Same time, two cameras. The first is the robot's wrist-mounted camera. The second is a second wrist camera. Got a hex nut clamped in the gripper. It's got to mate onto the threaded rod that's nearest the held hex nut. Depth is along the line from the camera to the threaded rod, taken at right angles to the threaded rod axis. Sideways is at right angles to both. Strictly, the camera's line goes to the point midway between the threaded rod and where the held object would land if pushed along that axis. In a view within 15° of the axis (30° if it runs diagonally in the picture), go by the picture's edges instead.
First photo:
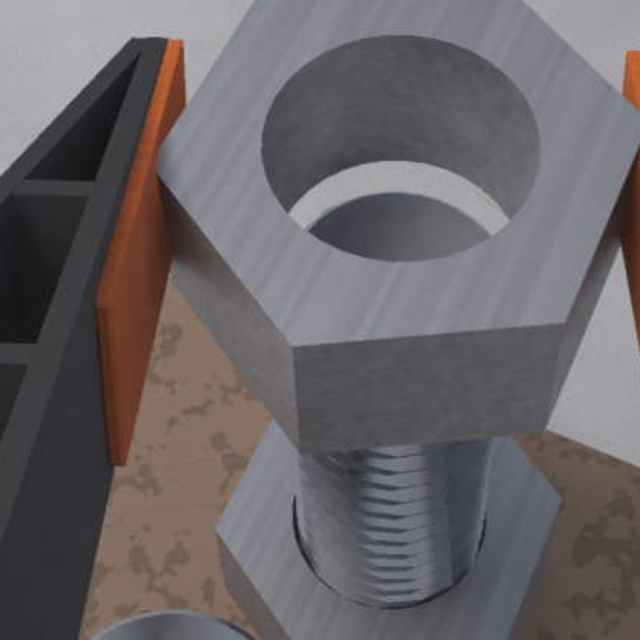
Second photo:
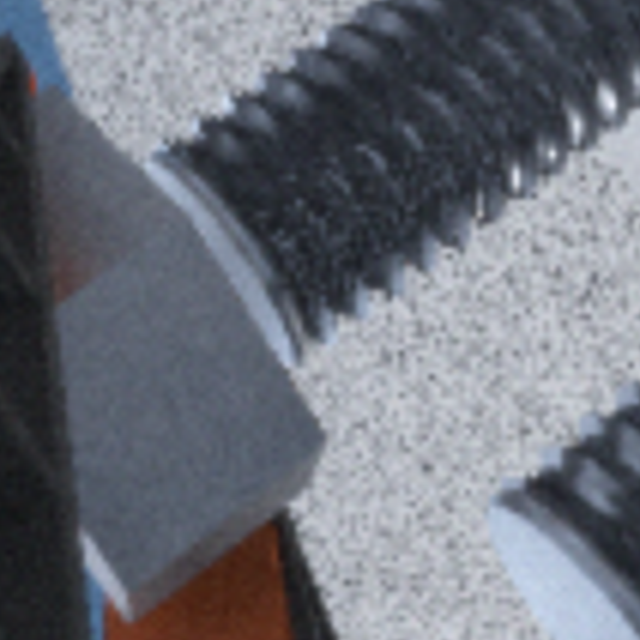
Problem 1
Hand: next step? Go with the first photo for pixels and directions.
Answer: It's lined up and straight, so slide it straight on.
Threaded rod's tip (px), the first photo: (396, 283)
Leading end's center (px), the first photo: (397, 263)
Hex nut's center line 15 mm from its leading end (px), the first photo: (399, 177)
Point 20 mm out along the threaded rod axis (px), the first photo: (400, 168)
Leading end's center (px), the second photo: (184, 286)
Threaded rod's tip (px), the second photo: (217, 263)
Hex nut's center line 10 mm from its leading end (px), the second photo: (94, 352)
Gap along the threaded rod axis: 3.7 mm
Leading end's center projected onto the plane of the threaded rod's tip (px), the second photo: (216, 263)
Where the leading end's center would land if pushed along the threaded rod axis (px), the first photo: (396, 283)
